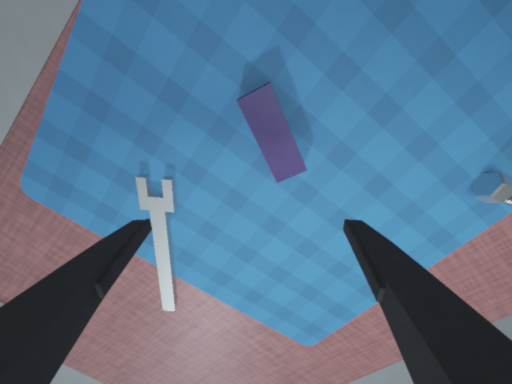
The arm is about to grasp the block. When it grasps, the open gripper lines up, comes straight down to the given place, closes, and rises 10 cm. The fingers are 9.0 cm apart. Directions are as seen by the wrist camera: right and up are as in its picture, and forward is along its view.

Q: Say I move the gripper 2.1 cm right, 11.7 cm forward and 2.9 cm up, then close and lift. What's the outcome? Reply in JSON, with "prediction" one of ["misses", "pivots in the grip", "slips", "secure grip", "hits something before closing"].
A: {"prediction": "slips"}

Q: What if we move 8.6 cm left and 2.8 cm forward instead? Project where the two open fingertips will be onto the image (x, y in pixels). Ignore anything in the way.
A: (24, 217) and (175, 217)
